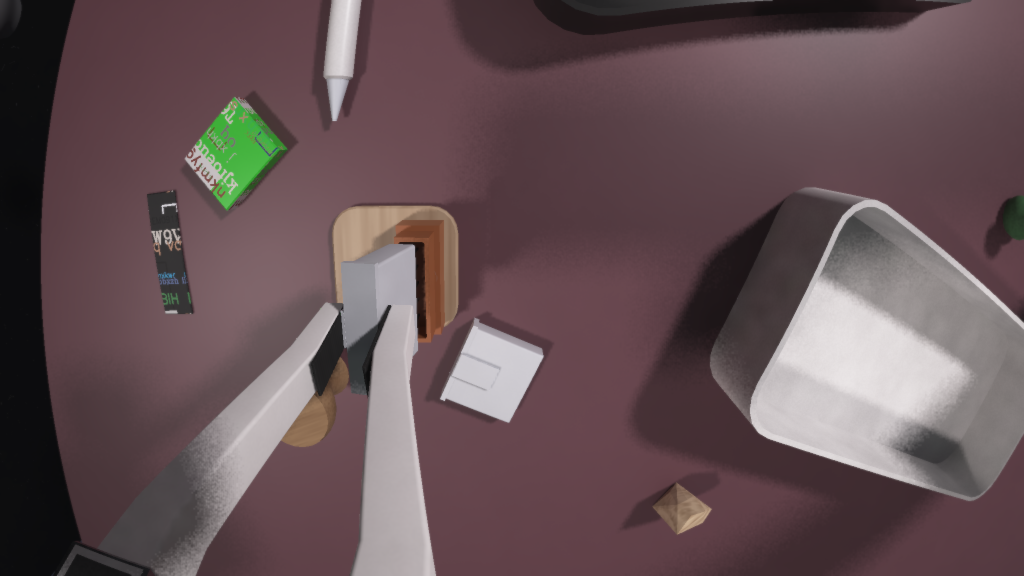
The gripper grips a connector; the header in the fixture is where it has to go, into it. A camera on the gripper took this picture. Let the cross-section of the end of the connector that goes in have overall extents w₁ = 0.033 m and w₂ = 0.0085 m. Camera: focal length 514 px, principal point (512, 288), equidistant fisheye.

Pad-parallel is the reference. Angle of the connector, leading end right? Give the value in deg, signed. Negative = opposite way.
8.5
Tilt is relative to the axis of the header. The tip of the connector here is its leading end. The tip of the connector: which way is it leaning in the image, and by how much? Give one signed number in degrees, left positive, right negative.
-9.7°
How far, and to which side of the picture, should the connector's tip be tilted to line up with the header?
9.7° to the left
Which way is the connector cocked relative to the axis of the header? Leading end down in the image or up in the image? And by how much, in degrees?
0.8 degrees down
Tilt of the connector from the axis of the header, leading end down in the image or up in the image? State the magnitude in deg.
0.8 degrees down
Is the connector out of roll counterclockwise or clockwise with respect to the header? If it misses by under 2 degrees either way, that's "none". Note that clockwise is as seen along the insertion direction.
none
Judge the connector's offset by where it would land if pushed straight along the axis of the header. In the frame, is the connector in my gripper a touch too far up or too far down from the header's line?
up
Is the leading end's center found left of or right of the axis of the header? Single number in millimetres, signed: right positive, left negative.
0
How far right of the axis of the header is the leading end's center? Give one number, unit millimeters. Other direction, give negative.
0
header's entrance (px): (412, 291)
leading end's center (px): (403, 298)
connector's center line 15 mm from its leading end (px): (384, 314)
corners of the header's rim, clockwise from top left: (397, 241), (424, 242), (426, 338), (401, 338)
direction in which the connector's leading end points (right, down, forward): [0.15, -0.26, 0.95]
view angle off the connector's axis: 26.4 degrees
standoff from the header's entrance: 17 mm
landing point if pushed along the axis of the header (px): (412, 283)
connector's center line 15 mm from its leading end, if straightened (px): (393, 315)
